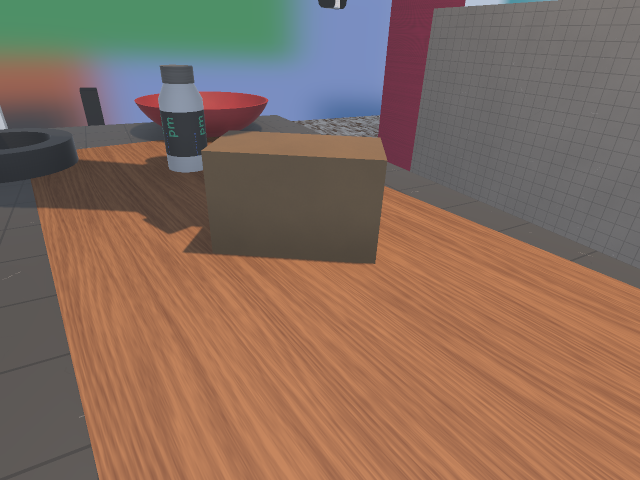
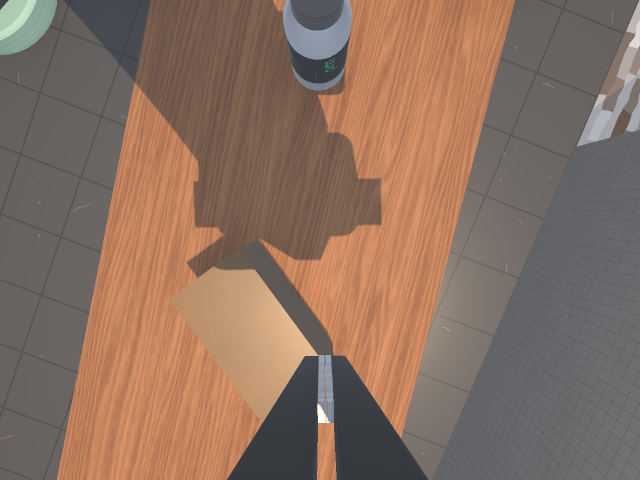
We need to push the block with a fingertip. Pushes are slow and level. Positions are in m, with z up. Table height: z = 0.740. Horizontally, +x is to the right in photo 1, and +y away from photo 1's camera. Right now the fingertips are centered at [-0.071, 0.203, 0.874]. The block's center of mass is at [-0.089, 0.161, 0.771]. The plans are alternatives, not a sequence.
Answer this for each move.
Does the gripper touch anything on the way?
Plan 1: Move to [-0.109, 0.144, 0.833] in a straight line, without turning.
No.
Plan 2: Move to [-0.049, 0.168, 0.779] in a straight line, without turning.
Yes.
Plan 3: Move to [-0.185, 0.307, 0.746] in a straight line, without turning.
Yes.
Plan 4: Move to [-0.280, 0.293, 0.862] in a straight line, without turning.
No.
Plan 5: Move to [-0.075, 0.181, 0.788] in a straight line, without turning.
Yes.
